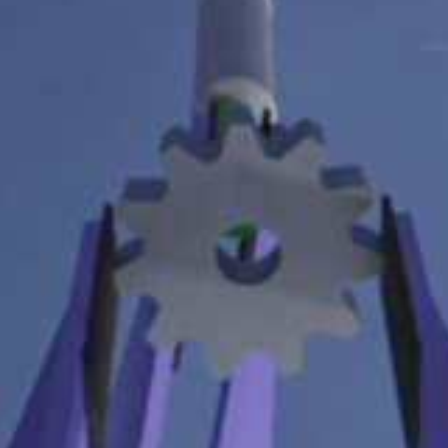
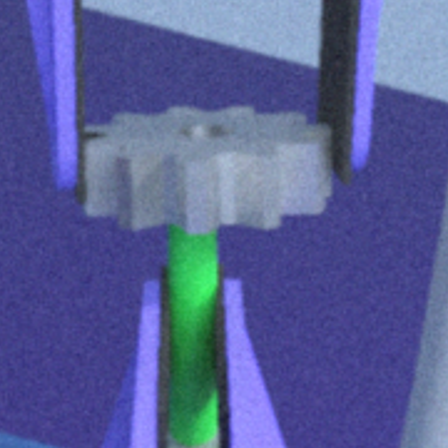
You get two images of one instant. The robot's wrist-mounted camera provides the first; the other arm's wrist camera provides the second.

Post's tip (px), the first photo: [233, 220]
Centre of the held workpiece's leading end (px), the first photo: [247, 230]
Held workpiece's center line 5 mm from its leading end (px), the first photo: [248, 244]
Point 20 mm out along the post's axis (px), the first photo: [233, 293]
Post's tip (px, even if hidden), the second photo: [191, 213]
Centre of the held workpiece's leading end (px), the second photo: [205, 198]
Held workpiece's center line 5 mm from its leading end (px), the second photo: [204, 162]
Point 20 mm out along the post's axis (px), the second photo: [191, 71]
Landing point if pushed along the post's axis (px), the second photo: [205, 213]
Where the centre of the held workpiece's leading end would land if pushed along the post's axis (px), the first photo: [247, 223]
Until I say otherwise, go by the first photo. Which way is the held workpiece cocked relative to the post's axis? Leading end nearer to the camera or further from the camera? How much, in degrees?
Further, 7°
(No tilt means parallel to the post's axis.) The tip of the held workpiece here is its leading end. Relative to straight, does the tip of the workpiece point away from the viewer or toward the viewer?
away
